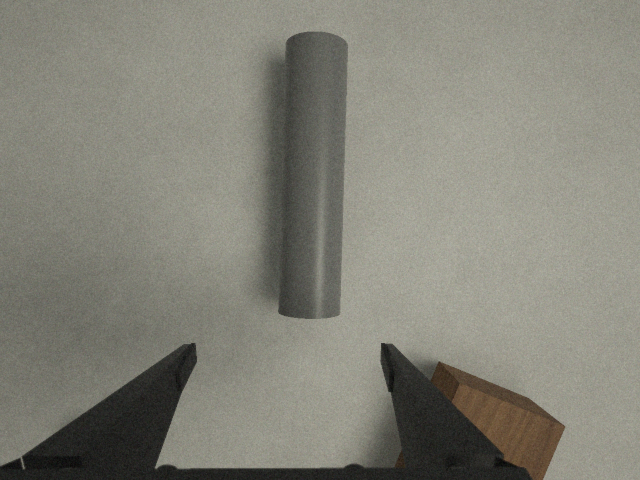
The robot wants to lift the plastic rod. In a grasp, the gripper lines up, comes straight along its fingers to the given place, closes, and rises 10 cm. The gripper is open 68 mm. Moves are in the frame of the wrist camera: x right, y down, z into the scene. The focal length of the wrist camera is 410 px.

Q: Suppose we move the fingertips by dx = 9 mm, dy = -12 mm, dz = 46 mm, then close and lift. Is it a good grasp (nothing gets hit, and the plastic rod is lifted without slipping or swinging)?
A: Yes

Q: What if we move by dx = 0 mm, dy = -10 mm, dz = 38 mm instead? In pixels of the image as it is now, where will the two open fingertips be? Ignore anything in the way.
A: (221, 307) and (368, 307)

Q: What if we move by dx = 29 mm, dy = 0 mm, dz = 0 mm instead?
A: (274, 352) and (457, 351)

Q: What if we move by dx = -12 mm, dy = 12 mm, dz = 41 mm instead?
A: (198, 353) and (343, 353)
